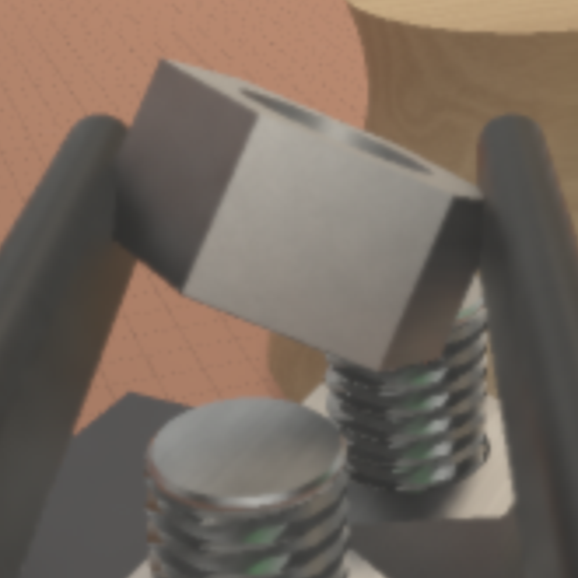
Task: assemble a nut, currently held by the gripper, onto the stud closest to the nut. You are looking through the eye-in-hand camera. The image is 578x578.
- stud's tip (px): (246, 444)
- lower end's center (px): (267, 292)
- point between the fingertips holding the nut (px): (307, 194)
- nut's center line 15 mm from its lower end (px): (318, 173)
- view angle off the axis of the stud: 60°
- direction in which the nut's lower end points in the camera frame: [-0.40, 0.92, -0.03]
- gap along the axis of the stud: 16.2 mm
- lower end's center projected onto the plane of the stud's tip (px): (269, 418)
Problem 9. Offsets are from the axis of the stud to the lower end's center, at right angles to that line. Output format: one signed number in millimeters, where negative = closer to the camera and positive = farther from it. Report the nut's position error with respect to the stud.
5.7
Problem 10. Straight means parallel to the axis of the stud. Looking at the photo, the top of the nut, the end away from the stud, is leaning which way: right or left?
right
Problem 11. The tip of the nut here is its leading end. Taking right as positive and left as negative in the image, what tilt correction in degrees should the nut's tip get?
25°
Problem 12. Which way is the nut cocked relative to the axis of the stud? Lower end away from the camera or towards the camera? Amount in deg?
13° towards
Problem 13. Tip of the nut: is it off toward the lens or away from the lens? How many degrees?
Toward the lens, 13°
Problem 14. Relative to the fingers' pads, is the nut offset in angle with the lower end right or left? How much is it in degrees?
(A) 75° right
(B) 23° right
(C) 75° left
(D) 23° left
D
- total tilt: 28°
